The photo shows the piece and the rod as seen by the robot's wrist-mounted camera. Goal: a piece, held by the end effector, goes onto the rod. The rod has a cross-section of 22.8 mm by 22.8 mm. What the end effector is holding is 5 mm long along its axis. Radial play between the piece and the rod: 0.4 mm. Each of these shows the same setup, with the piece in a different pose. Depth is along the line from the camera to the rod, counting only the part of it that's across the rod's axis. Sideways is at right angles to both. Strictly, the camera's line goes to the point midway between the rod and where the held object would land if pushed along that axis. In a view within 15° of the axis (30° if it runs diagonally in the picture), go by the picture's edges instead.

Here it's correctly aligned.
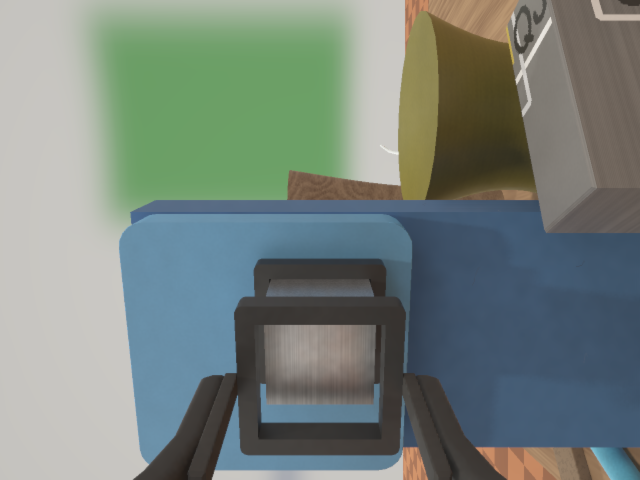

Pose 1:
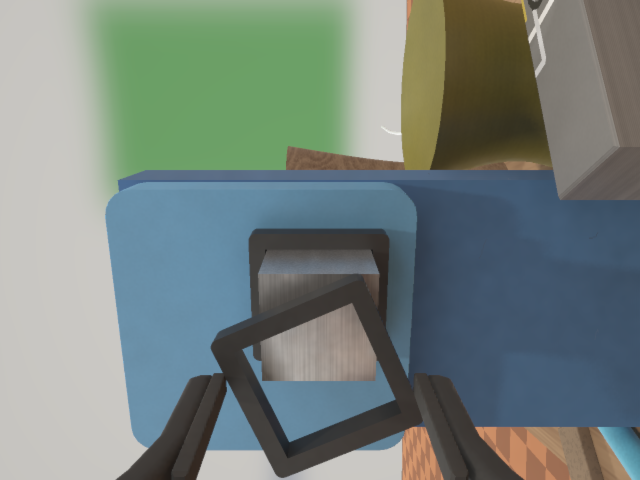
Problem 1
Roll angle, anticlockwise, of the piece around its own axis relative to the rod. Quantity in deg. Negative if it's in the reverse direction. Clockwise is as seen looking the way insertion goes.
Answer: 24

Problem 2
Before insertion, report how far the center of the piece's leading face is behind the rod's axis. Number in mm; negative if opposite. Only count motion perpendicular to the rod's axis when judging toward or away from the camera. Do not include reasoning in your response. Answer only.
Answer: 7.9

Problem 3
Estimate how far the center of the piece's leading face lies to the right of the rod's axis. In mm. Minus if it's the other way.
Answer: 0.1

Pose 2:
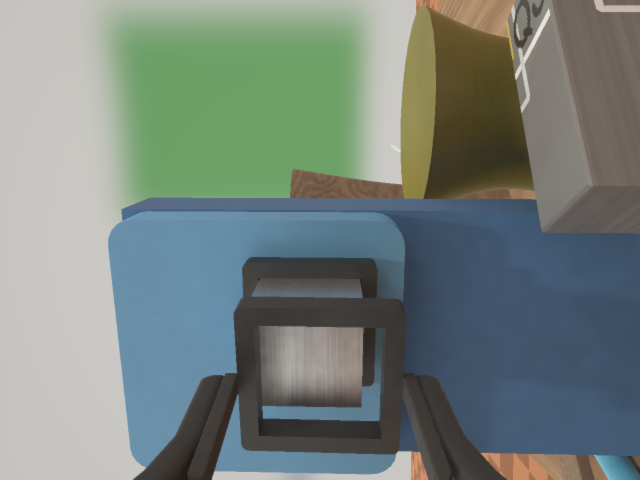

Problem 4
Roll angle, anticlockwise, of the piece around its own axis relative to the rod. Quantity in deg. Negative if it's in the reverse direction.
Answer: 0

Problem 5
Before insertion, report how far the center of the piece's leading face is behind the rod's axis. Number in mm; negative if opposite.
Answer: 0.4

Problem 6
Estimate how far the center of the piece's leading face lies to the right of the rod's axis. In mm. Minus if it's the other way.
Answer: 3.1

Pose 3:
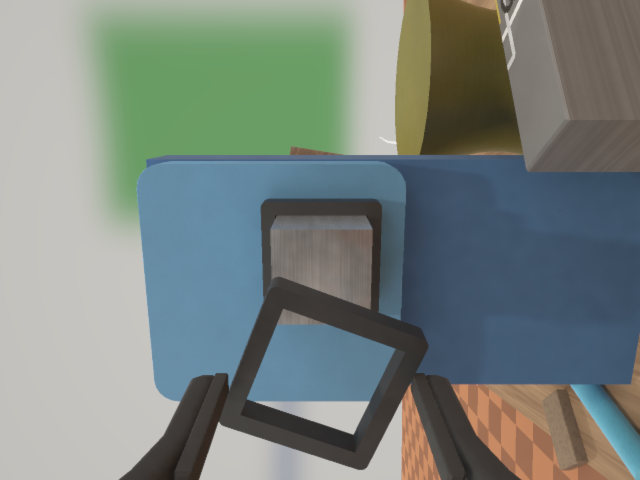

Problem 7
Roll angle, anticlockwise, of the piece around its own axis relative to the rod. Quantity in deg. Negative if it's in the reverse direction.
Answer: -21

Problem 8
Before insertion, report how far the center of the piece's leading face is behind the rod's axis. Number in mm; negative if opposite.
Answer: 12.1

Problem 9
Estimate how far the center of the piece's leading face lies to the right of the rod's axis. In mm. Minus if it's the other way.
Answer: -0.2

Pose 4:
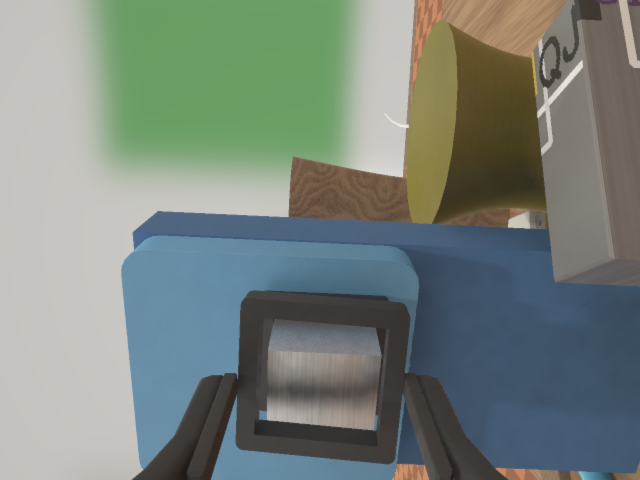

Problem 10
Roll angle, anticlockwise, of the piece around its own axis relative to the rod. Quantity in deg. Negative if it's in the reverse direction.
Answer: -1

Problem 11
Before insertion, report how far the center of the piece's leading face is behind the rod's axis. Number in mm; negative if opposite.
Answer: -9.5

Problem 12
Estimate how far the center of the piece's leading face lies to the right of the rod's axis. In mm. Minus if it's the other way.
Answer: -0.2

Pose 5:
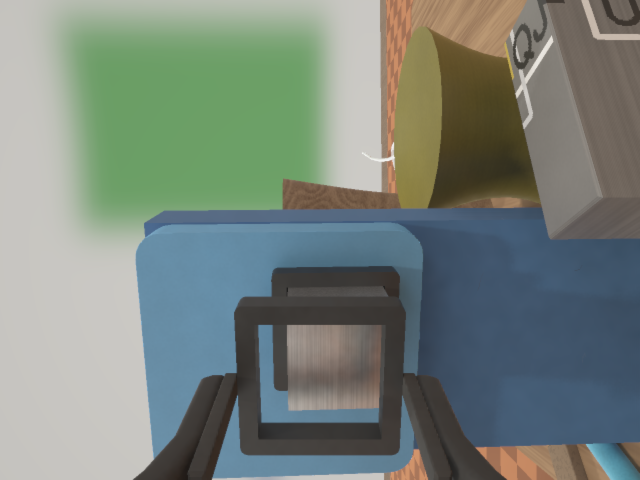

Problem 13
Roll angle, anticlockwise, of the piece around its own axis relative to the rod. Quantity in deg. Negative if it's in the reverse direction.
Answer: 0

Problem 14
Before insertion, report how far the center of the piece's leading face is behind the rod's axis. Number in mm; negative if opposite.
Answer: -3.1

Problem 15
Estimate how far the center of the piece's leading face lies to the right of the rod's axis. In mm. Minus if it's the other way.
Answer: -4.5

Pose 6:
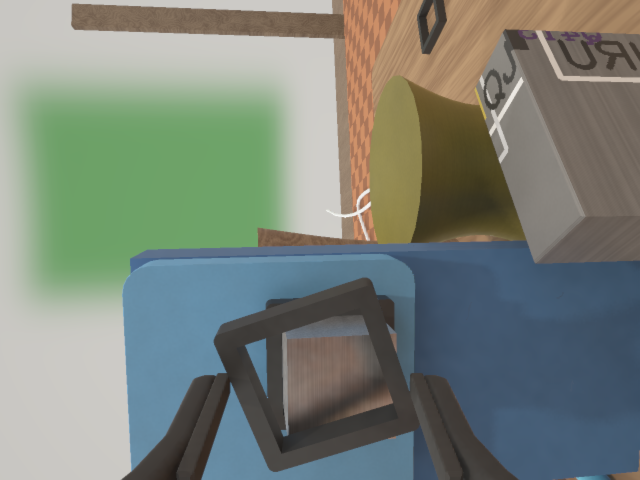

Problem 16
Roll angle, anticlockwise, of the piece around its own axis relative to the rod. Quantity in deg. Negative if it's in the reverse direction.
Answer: 19

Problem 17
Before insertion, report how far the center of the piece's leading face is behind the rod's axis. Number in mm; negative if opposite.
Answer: -7.7

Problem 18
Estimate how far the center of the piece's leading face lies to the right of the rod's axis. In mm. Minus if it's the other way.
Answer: -2.9

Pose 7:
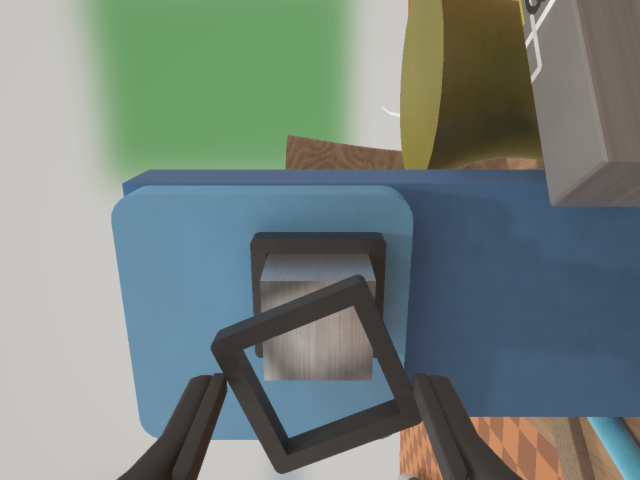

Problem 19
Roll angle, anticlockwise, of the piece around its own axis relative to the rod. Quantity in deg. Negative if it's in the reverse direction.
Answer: 23

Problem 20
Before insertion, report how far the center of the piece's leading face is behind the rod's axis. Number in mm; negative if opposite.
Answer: 4.8

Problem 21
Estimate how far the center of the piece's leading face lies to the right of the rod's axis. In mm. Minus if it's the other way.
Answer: 0.2
